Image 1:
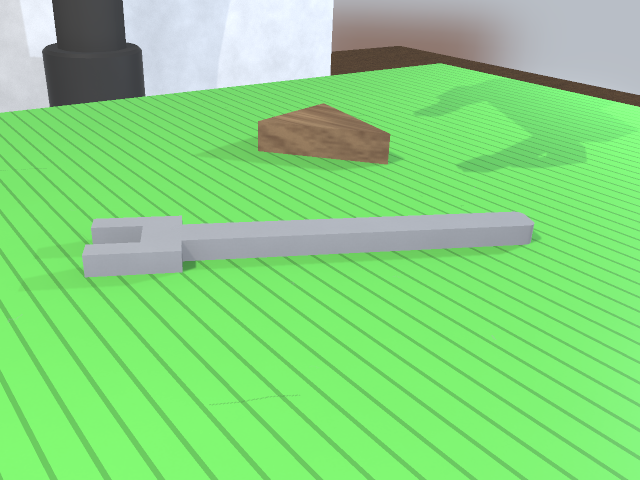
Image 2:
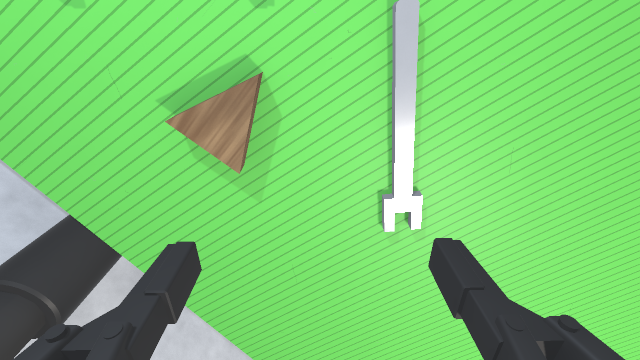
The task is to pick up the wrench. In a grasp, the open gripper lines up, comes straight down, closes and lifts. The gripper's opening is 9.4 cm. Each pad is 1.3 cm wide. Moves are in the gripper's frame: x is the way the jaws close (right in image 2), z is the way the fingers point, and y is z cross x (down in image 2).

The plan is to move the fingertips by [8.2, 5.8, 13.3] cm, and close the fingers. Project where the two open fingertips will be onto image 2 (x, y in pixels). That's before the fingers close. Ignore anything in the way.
[354, 205] and [456, 204]

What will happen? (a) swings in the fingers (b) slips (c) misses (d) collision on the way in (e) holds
c

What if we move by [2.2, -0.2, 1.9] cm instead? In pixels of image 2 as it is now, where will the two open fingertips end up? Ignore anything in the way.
[260, 222] and [463, 220]

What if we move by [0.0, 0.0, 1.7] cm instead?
[212, 230] and [416, 227]

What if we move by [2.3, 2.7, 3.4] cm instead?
[271, 251] and [440, 248]

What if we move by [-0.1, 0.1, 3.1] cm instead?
[219, 215] and [405, 213]

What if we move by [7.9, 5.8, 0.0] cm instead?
[381, 344] and [567, 340]

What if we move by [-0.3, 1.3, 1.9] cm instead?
[212, 250] and [406, 248]

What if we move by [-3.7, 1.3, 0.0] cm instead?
[115, 281] and [338, 277]

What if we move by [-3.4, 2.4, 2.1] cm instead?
[154, 265] and [341, 262]
